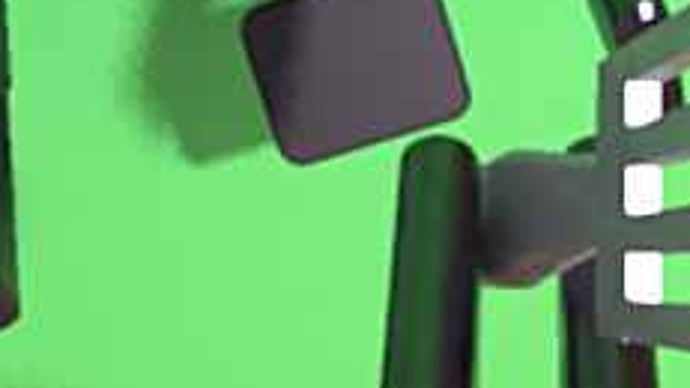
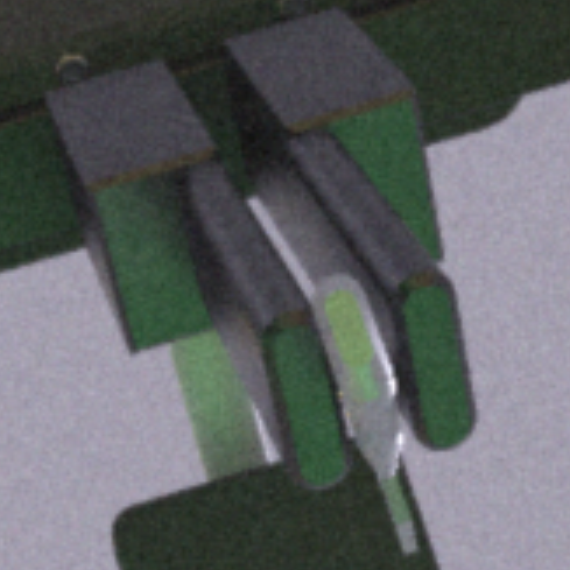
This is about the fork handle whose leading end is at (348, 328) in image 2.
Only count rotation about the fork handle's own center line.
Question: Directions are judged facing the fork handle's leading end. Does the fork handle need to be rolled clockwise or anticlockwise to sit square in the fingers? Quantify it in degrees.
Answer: 0 degrees
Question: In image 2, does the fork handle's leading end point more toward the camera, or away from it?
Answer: toward
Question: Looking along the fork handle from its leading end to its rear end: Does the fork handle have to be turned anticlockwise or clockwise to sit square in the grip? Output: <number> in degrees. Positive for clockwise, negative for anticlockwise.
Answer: 0
